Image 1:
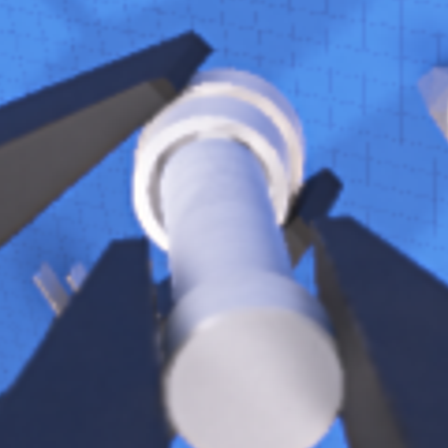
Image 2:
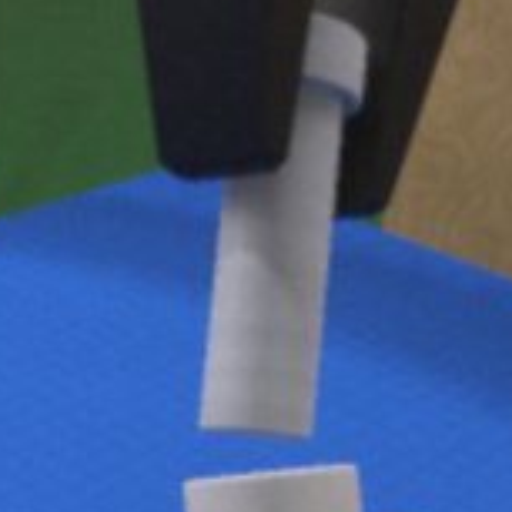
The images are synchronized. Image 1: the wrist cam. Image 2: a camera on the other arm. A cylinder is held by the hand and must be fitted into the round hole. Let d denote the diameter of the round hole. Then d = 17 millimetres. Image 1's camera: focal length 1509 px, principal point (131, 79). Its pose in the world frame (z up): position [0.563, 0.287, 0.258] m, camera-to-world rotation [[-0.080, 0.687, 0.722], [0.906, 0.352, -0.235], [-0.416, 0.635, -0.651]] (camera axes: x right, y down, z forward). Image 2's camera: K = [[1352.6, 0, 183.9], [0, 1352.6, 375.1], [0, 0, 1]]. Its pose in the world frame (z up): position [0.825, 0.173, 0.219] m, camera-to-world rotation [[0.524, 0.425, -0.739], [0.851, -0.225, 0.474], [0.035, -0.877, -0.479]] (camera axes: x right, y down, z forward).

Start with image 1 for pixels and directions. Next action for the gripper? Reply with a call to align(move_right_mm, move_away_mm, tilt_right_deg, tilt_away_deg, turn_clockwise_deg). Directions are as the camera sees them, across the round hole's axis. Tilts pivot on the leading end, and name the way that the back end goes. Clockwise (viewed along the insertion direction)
align(-0.2, 2.4, -11, -4, 0)
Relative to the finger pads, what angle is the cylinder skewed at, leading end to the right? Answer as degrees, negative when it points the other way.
0
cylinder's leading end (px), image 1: (213, 186)
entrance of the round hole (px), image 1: (210, 192)
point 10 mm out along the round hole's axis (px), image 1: (203, 215)
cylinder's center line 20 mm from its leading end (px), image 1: (227, 255)
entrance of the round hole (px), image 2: (269, 473)
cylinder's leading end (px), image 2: (255, 433)
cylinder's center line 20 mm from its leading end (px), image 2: (271, 271)
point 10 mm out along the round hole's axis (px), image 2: (260, 389)
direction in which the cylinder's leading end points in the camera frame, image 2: [-0.10, 0.99, -0.12]
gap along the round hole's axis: 4.9 mm
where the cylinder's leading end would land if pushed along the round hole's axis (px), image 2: (259, 474)
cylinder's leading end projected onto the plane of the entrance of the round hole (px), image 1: (216, 176)
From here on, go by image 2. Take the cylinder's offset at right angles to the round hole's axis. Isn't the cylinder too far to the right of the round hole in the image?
No
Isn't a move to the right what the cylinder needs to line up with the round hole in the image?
Yes
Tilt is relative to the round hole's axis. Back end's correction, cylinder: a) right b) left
b
